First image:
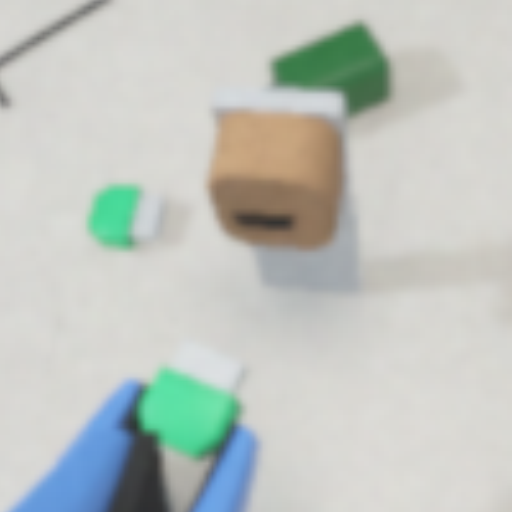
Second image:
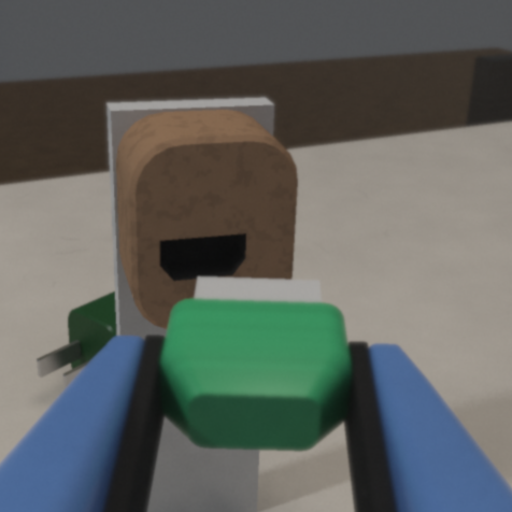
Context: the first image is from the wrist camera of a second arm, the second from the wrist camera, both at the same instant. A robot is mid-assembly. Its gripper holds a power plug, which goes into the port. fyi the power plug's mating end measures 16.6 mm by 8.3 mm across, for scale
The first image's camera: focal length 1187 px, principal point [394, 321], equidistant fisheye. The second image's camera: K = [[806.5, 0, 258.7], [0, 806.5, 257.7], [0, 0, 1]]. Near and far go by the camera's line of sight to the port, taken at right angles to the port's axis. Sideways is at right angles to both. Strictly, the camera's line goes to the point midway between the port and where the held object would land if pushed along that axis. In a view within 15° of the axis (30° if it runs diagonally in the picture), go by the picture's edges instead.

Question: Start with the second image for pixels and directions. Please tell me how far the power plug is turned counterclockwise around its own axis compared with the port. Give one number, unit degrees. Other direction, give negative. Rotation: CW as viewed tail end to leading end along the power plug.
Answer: 1
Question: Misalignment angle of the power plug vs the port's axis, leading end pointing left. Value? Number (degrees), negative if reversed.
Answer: -17
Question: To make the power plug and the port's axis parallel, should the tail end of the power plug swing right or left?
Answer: Right
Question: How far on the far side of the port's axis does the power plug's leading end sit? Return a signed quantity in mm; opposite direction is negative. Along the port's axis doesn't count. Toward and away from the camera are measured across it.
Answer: -13.1
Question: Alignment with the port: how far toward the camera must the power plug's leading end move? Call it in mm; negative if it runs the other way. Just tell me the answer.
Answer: -13.1
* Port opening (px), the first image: [264, 221]
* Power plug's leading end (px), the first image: [217, 356]
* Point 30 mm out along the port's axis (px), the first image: [245, 323]
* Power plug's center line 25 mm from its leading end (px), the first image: [173, 447]
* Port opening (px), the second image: [203, 257]
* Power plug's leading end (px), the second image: [257, 303]
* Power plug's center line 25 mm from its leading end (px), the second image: [254, 420]
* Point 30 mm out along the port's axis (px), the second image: [244, 332]
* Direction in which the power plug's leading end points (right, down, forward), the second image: [0.02, -0.48, 0.88]
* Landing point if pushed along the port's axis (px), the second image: [190, 194]
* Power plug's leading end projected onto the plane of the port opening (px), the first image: [247, 196]
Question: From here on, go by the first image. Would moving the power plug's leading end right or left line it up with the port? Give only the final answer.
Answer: Right
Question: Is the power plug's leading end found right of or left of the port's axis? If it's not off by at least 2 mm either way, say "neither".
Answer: Left
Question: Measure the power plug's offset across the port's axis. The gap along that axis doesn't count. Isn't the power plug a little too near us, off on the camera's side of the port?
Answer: Yes
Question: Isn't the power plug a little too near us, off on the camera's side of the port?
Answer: Yes
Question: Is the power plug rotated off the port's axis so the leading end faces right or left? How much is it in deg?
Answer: Right, 16 degrees
